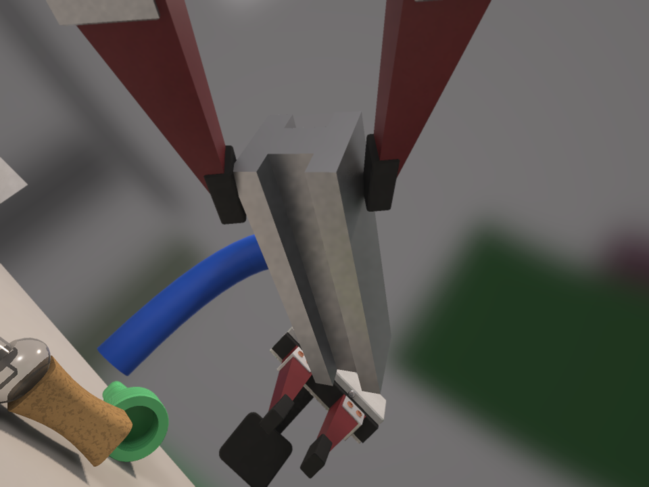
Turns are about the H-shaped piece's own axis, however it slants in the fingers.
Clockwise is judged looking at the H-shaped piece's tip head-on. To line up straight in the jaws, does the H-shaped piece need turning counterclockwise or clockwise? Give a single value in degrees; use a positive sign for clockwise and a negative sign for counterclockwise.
+21

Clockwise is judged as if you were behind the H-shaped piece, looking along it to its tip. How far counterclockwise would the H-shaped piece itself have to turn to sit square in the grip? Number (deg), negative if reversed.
+21

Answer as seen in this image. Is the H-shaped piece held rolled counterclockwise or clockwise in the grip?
clockwise

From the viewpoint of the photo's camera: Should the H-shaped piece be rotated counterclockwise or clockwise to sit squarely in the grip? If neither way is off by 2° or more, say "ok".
counterclockwise
